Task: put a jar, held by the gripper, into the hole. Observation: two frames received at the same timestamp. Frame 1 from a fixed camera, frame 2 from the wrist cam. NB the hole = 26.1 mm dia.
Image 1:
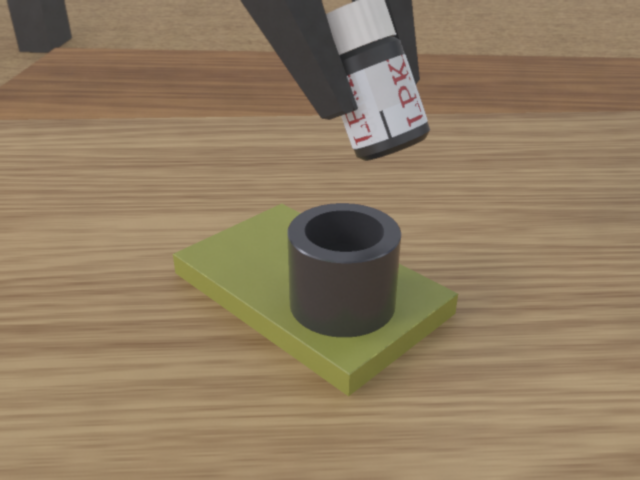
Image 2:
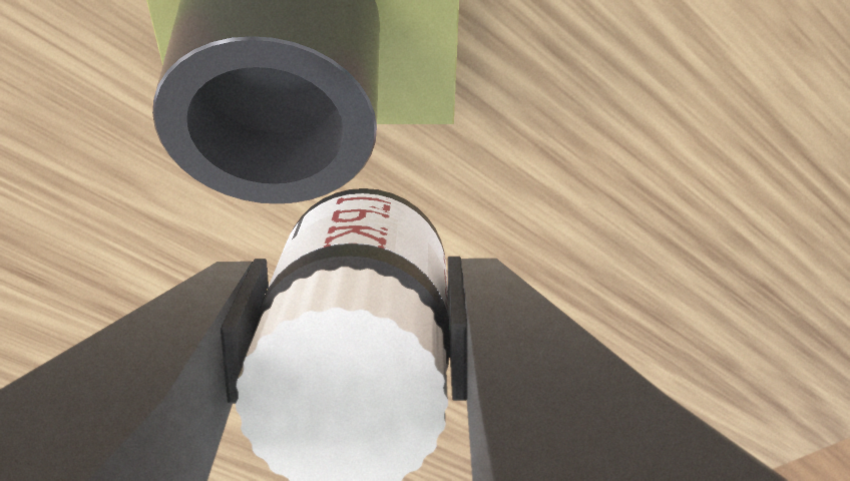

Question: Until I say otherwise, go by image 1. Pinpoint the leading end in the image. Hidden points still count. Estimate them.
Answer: (394, 149)

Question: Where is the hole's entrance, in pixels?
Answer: (344, 230)

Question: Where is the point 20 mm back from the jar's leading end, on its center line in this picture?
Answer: (373, 88)

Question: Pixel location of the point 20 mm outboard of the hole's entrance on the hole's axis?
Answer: (345, 175)

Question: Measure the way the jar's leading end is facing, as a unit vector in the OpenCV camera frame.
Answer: [0.35, 0.92, 0.19]

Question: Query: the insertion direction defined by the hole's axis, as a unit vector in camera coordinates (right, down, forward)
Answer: [0.00, 0.84, 0.53]

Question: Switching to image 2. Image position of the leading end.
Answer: (365, 261)

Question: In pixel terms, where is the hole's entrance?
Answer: (265, 129)

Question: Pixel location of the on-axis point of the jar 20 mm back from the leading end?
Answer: (357, 313)

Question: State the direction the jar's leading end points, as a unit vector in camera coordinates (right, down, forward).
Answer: [0.00, -0.33, 0.94]

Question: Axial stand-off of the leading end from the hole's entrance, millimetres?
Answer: 24.9 mm

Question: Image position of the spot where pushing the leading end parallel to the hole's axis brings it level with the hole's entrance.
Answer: (369, 151)

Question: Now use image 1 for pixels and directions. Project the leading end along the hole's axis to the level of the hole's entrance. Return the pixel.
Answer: (390, 216)

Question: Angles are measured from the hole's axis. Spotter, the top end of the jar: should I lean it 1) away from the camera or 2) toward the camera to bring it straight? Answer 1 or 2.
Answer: 2

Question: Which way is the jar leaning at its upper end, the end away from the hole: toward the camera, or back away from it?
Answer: Back away from it

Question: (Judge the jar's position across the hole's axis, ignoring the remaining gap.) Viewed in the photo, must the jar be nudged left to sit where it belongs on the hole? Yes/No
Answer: Yes

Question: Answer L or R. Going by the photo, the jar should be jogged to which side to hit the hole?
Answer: L

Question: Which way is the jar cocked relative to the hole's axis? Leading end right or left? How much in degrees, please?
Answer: 23° right

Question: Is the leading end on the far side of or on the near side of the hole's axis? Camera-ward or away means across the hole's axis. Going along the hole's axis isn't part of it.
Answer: far side

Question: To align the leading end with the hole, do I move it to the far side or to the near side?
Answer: near side

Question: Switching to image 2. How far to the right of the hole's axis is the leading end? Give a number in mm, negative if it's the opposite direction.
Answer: 17.9

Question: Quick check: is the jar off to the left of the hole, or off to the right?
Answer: It's off to the right.

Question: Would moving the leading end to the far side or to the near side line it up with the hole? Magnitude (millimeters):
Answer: 2.6 mm to the near side
